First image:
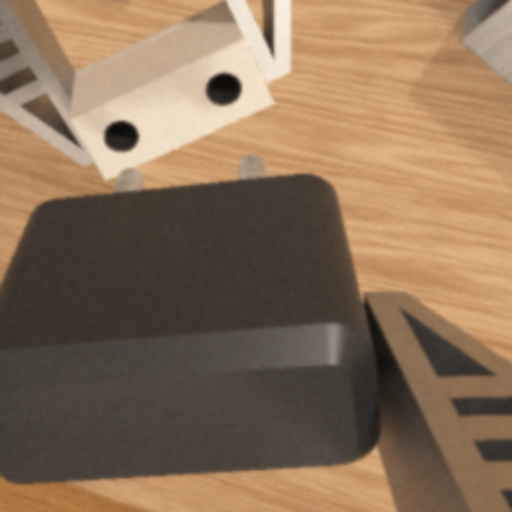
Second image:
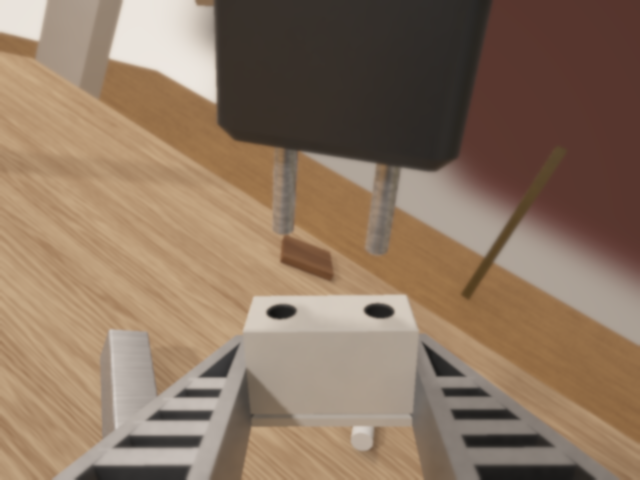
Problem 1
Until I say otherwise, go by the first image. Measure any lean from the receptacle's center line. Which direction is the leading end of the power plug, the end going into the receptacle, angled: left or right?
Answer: right
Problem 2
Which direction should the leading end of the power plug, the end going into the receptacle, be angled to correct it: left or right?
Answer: left
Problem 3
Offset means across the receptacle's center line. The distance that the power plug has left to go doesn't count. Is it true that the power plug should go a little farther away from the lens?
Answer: No
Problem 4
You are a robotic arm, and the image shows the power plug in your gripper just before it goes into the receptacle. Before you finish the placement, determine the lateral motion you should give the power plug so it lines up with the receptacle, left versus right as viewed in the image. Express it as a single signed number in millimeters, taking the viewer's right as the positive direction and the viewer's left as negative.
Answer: -1.8 mm
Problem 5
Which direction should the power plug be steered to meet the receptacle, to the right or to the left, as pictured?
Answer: It should be steered to the left.
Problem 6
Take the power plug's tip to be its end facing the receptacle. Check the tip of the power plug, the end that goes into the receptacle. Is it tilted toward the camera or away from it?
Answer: Away from it
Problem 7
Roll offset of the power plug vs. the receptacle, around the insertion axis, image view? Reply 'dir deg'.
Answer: cw 17
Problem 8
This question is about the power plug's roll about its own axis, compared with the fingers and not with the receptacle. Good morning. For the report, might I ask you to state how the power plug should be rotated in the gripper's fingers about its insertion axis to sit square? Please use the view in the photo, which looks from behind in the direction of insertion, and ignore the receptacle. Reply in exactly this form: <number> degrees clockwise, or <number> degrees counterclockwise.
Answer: 7 degrees clockwise
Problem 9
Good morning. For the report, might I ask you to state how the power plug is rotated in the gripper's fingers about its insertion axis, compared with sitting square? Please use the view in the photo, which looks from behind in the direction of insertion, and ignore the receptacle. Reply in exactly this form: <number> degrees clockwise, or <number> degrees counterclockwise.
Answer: 7 degrees counterclockwise
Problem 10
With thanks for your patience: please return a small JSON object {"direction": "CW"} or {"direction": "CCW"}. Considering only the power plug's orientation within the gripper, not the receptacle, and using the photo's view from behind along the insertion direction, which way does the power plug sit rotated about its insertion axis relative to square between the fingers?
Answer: {"direction": "CCW"}
